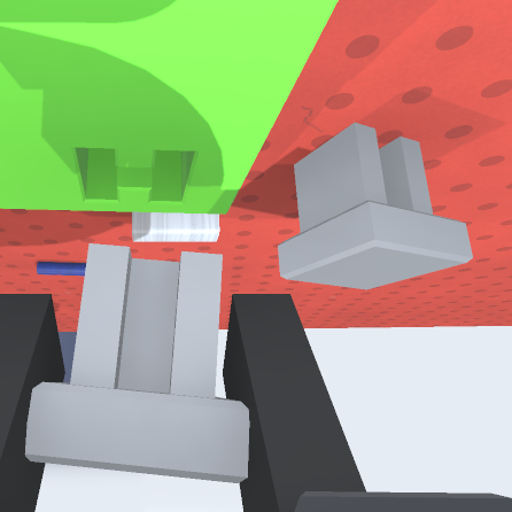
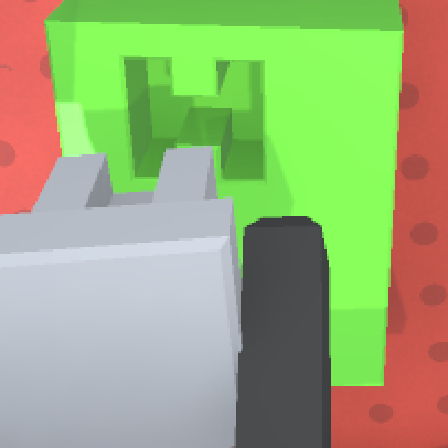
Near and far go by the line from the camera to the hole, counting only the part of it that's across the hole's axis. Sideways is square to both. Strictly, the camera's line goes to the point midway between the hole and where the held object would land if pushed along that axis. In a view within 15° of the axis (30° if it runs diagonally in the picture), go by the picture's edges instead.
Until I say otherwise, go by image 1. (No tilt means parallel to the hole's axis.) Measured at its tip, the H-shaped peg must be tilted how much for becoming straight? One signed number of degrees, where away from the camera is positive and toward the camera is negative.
+2°
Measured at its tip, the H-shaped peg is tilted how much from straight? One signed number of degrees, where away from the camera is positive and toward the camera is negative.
-2°
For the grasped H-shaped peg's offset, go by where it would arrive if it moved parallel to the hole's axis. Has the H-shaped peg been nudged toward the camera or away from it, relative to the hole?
Toward it
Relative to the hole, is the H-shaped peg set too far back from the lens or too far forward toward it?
Too far forward toward the lens, 5 mm.
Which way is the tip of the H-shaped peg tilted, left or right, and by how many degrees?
Right, 5 degrees
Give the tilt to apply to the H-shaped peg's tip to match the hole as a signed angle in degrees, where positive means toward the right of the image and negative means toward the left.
-5°
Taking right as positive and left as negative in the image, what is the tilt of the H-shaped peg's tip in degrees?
5°
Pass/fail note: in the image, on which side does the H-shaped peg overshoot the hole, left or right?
Right
